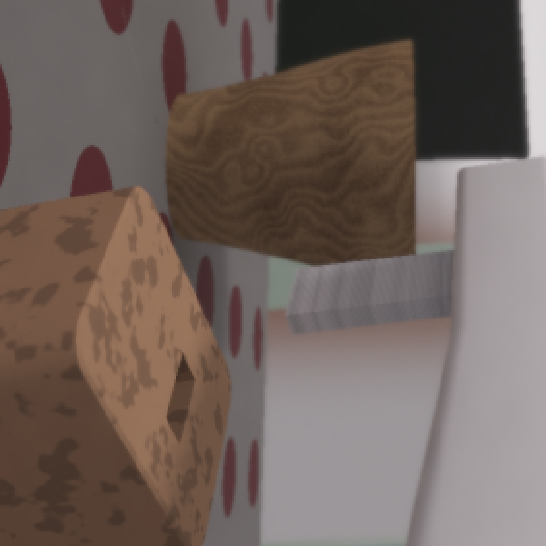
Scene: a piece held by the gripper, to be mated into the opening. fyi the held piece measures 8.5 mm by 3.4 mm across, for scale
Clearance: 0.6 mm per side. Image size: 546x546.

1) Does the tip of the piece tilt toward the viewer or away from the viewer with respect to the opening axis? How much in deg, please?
away, 3°
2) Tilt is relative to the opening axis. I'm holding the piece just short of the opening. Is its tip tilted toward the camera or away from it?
Away from the camera.
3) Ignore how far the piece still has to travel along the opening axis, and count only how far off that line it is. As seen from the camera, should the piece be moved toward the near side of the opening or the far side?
near
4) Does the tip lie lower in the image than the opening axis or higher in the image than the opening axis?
higher
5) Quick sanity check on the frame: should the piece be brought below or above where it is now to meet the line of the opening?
Below
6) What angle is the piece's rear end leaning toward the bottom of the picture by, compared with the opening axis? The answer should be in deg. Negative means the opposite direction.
3
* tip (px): (295, 301)
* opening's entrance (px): (181, 397)
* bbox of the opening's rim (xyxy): [165, 353, 195, 444]
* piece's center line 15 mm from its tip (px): (411, 287)
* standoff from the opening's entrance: 12.3 mm
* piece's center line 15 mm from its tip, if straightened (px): (411, 280)
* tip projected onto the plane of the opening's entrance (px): (199, 317)
